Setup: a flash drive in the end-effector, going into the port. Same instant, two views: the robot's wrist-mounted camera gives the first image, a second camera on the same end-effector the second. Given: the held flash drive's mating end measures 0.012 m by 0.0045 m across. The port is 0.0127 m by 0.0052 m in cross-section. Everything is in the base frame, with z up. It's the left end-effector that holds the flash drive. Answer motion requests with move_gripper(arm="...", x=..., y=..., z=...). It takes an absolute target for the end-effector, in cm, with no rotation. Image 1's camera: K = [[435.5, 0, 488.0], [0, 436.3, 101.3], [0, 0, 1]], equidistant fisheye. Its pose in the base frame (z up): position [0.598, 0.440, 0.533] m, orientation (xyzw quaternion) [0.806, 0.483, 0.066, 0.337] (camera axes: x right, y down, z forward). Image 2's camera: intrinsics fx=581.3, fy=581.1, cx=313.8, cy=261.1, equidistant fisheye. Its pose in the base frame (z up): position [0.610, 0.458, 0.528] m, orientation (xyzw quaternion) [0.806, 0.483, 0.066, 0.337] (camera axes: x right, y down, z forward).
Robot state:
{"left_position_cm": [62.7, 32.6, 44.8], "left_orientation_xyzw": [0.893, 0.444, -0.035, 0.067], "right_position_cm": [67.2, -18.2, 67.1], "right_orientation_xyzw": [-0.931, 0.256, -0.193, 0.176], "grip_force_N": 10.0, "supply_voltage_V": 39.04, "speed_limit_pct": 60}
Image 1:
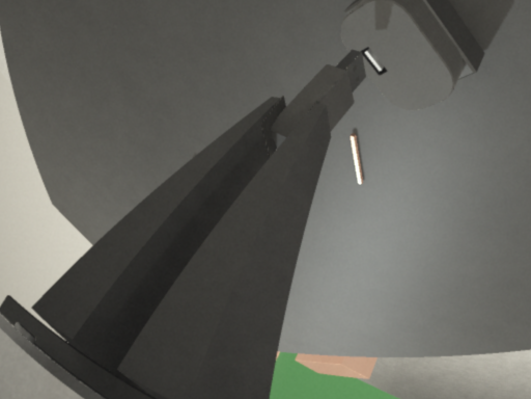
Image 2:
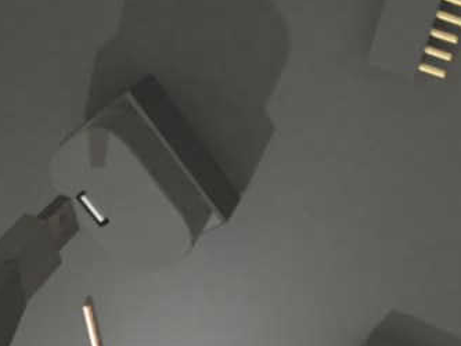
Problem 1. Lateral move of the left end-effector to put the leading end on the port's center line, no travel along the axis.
move_gripper(arm="left", x=63.2, y=32.4, z=44.8)
